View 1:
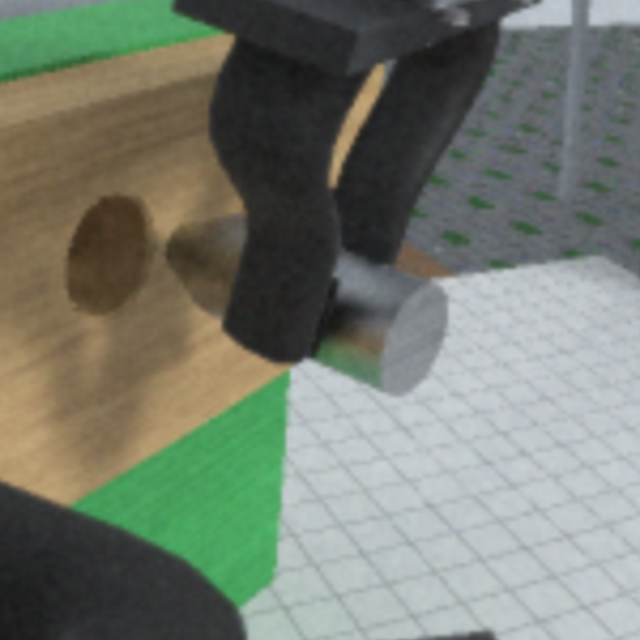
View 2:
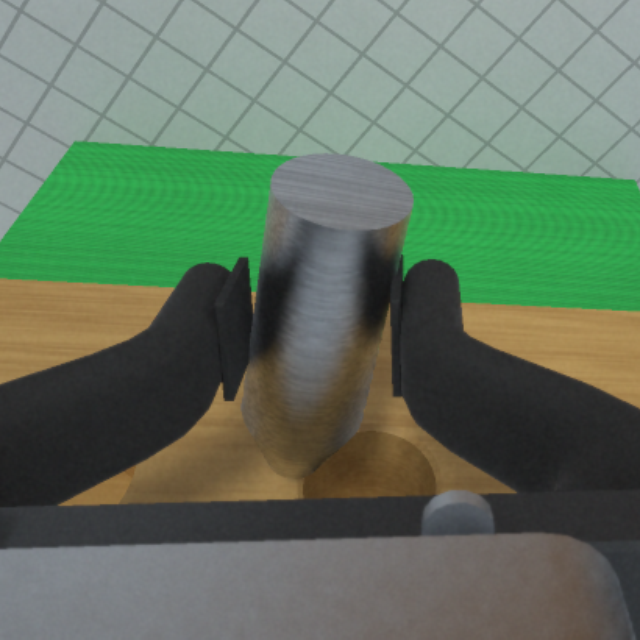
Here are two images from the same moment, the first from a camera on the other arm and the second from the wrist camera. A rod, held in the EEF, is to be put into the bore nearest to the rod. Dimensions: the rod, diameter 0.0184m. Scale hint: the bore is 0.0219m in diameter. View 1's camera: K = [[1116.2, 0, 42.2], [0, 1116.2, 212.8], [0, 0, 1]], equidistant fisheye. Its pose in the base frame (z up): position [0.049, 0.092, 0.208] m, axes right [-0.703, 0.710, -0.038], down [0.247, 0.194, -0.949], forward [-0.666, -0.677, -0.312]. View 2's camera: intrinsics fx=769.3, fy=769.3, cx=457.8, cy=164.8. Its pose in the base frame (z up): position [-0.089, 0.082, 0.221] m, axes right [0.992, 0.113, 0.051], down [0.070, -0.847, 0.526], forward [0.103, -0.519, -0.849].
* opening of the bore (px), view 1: (112, 257)
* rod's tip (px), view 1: (182, 246)
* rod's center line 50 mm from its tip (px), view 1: (414, 340)
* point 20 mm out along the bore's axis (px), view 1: (203, 284)
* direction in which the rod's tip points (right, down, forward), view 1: [-0.63, -0.27, 0.73]
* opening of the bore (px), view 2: (370, 481)
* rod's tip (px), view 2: (294, 455)
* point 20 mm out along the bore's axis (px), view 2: (377, 397)
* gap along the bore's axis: 5.9 mm
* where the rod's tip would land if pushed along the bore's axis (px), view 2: (294, 479)
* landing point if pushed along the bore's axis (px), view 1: (157, 239)

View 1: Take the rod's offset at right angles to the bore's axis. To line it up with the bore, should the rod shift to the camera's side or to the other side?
the camera's side

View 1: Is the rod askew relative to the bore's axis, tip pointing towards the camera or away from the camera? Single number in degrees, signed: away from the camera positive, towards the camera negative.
5

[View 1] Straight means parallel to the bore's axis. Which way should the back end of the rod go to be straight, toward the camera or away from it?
Away from the camera, by 5°.
